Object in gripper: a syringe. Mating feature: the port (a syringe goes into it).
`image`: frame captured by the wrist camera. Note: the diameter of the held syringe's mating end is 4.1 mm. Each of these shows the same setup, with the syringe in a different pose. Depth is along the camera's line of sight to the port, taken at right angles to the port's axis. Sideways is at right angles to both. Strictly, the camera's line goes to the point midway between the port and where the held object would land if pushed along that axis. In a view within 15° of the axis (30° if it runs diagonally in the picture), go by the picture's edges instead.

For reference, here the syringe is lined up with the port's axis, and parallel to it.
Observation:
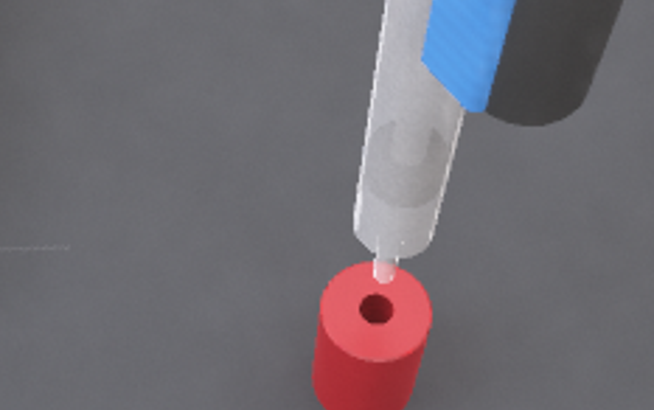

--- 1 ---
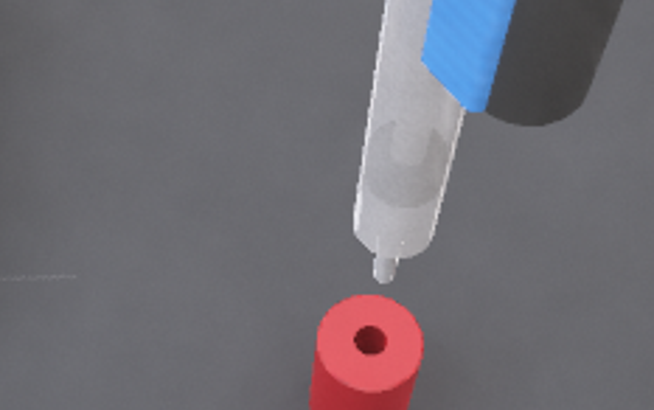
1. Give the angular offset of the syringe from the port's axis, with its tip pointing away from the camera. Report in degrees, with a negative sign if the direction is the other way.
0

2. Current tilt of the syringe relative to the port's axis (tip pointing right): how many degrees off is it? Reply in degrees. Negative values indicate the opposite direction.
0

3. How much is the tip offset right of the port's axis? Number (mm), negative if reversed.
-0.1

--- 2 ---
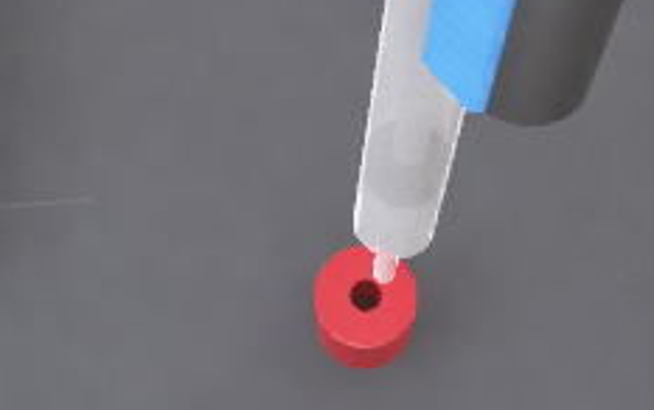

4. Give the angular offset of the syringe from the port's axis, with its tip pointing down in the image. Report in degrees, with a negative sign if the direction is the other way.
+18

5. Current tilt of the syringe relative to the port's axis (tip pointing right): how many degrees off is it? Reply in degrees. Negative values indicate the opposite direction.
-5

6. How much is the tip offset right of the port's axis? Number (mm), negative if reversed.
+2.7

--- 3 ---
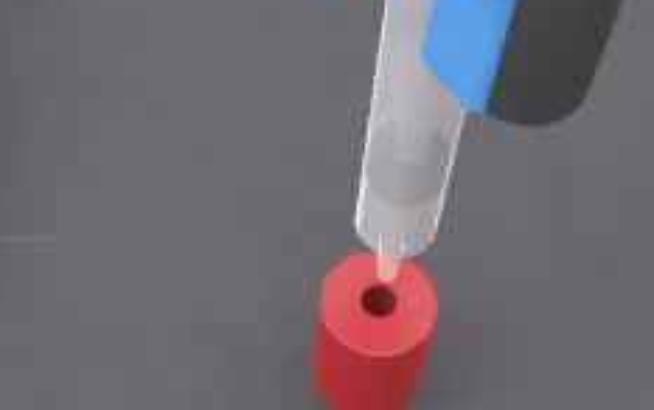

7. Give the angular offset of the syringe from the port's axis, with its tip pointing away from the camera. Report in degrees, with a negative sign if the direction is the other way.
0

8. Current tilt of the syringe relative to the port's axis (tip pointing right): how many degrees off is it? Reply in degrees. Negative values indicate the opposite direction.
0

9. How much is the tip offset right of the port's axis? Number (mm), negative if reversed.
+0.3

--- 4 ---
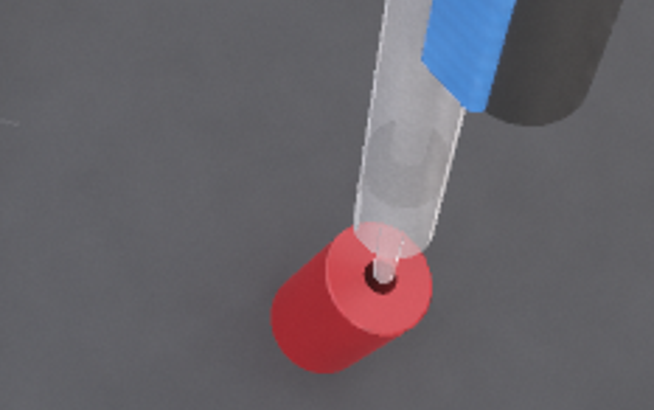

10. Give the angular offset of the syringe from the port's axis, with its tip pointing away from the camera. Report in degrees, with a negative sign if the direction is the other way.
+7

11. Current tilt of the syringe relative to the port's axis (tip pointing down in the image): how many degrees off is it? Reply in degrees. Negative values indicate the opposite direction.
+20

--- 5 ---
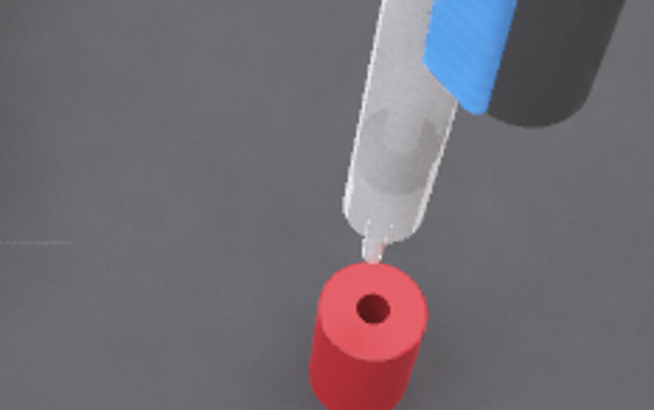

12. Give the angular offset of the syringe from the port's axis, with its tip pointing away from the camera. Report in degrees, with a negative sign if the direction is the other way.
+1

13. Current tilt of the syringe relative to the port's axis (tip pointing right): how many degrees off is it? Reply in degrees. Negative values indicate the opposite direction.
-1

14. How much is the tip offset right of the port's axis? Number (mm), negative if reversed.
-2.3

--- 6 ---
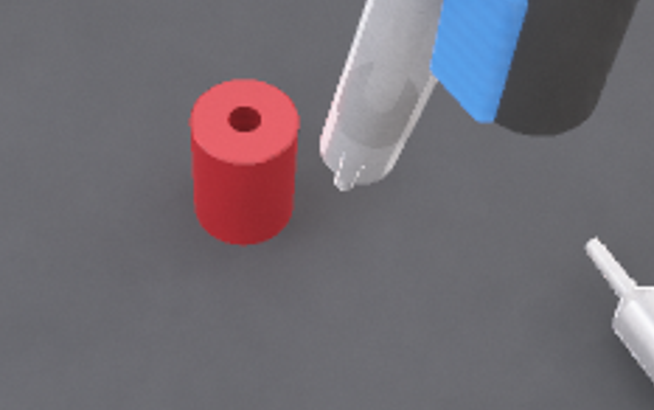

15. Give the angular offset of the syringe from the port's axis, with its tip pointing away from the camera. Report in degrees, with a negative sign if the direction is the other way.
+13

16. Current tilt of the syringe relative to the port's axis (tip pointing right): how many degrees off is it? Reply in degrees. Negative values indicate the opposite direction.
-5

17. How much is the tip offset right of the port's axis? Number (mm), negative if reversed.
+18.0

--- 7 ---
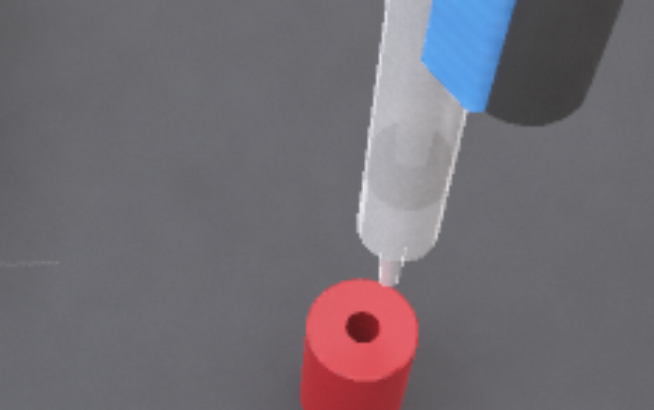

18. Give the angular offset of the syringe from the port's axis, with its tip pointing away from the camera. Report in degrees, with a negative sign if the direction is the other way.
-1

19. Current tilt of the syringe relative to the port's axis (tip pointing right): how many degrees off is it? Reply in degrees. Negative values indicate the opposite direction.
+1

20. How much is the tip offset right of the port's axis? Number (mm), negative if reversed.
+2.6
